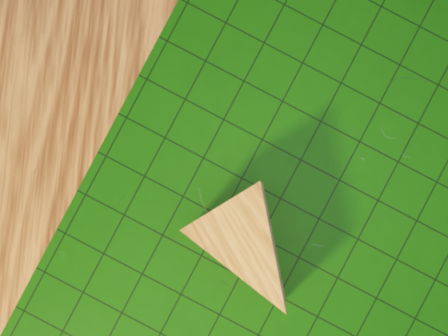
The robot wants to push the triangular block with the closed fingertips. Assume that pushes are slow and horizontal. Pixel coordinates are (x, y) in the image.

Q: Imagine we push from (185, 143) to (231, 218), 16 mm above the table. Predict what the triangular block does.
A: It slides along with almost no turn.

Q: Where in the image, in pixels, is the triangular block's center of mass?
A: (244, 238)

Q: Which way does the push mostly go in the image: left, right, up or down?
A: down
